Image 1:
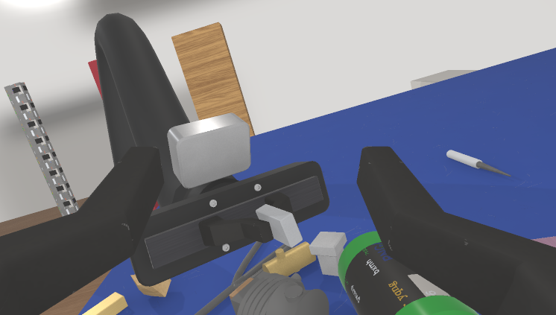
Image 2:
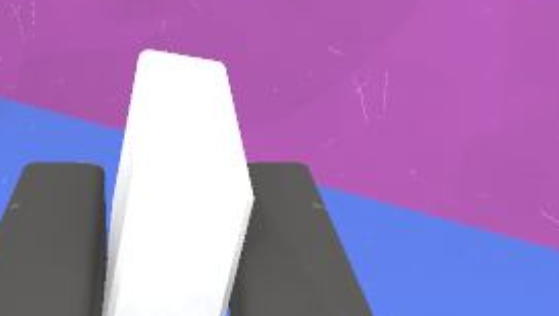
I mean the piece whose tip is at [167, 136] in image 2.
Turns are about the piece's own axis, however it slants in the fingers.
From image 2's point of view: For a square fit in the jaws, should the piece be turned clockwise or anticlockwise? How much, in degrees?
10° anticlockwise
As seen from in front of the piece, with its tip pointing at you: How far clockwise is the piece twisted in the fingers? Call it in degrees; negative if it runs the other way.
-10
